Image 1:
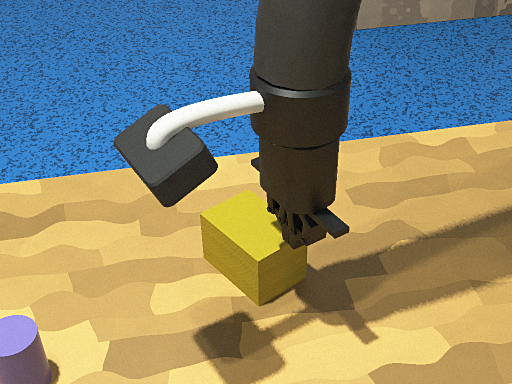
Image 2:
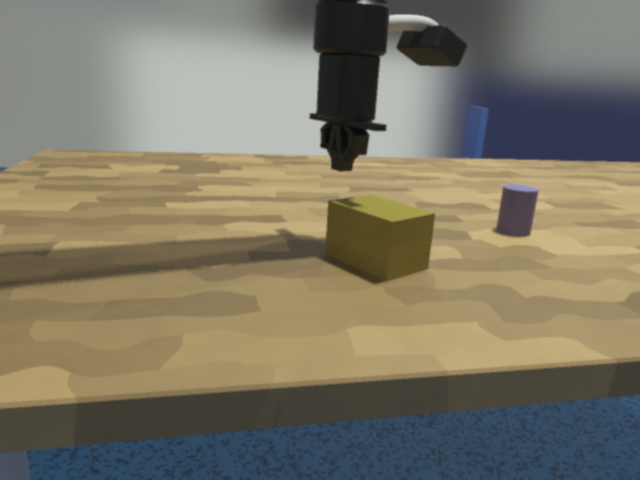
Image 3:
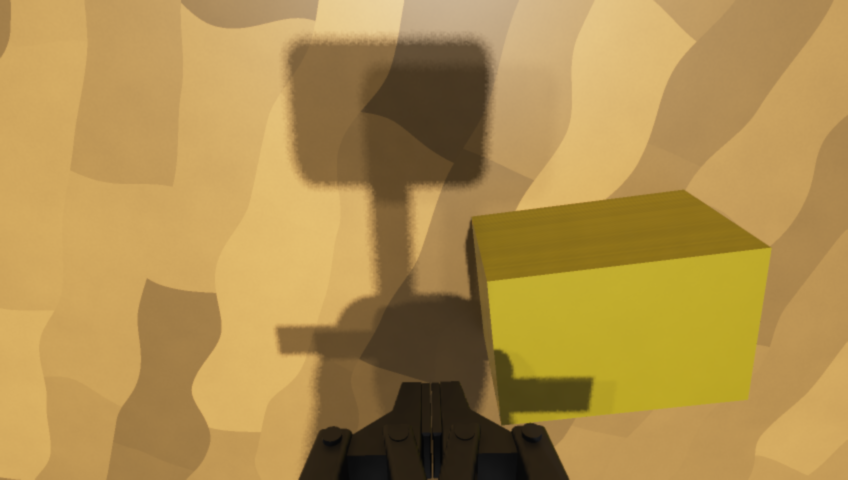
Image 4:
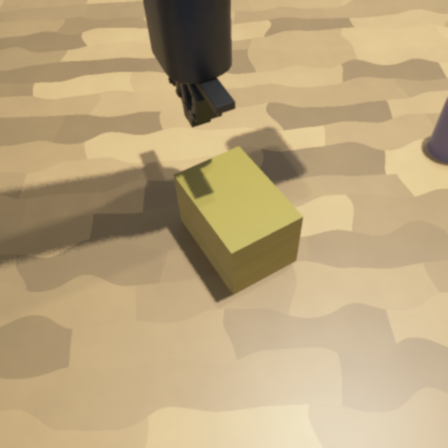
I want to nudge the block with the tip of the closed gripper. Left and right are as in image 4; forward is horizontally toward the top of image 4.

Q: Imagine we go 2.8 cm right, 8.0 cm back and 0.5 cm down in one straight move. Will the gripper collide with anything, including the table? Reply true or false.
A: false
